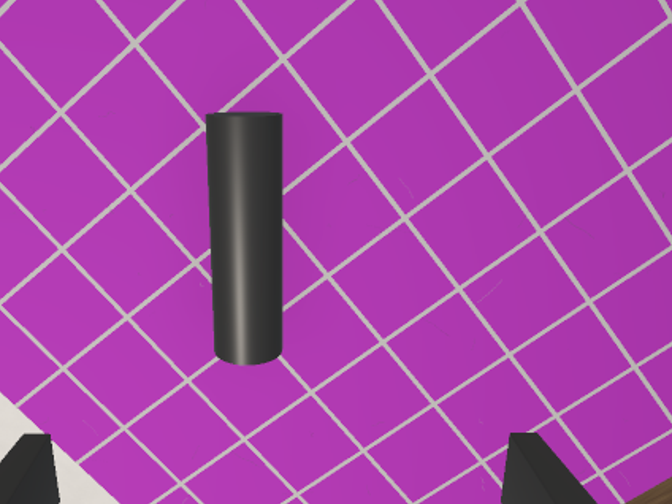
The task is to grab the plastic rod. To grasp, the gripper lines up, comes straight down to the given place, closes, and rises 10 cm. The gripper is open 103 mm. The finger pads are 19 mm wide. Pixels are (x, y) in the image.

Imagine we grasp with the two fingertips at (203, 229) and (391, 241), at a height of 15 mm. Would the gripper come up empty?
No
